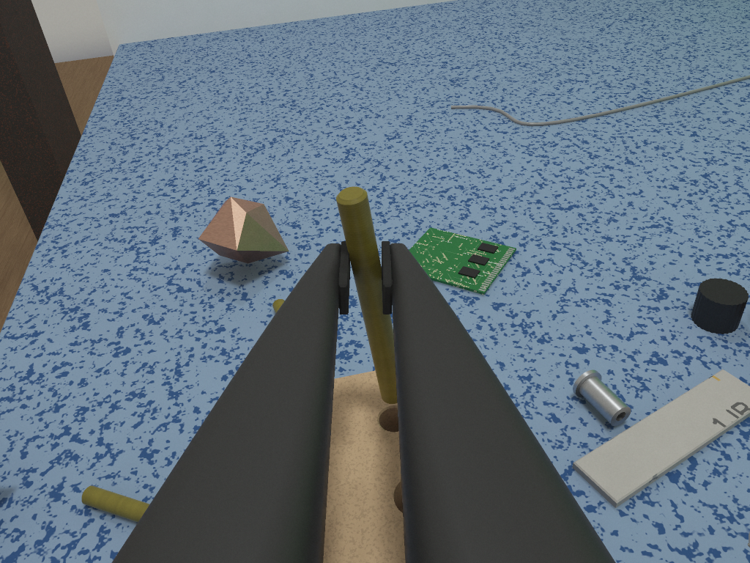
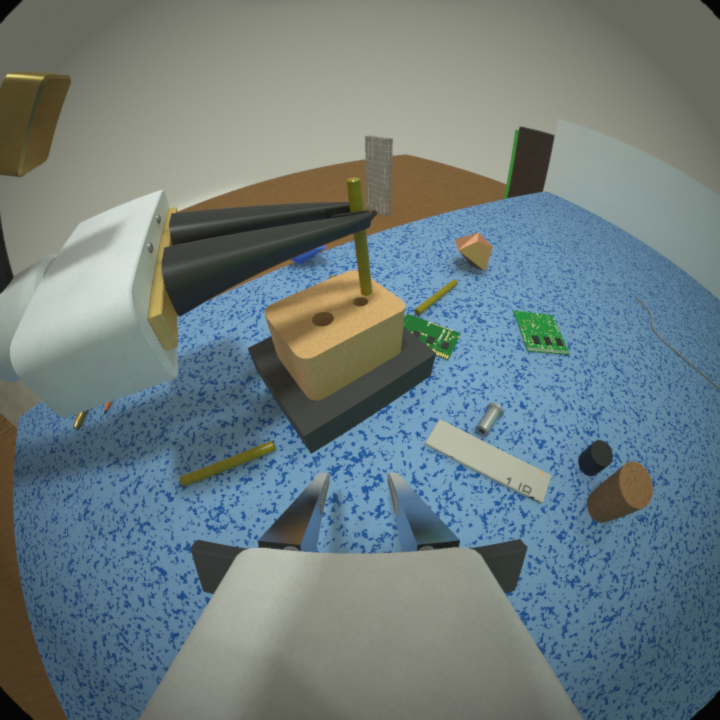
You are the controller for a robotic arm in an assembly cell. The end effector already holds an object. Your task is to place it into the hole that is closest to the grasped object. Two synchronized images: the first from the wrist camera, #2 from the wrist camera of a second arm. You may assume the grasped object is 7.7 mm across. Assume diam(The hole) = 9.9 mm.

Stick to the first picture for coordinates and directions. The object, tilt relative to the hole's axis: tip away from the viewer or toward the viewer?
away

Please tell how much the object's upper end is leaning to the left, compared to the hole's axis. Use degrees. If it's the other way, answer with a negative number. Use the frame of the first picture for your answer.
5

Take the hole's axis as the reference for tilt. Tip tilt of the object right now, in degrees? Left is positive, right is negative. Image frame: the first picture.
-5°

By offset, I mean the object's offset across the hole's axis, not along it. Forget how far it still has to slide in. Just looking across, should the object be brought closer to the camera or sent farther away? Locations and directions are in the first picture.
closer

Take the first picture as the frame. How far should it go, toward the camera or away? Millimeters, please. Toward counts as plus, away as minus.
+4.7 mm
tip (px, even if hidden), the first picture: [393, 396]
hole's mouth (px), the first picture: [394, 418]
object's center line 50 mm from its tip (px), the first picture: [367, 273]
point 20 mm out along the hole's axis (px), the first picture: [390, 372]
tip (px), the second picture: [366, 293]
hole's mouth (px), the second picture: [360, 301]
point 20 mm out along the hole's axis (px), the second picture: [359, 275]
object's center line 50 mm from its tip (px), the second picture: [358, 221]
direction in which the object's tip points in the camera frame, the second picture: [0.10, 0.71, 0.70]
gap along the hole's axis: 5.1 mm
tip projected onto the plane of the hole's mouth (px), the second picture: [366, 299]
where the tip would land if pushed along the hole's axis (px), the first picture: [394, 407]
